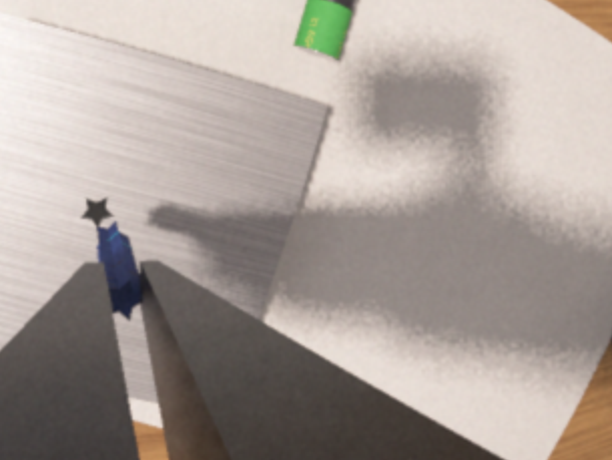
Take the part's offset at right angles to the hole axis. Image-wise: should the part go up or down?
Down
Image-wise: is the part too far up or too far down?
Too far up
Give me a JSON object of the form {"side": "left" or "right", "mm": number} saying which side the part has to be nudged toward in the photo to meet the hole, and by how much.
{"side": "left", "mm": 2.6}
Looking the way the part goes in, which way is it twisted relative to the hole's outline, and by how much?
Counterclockwise, 16°
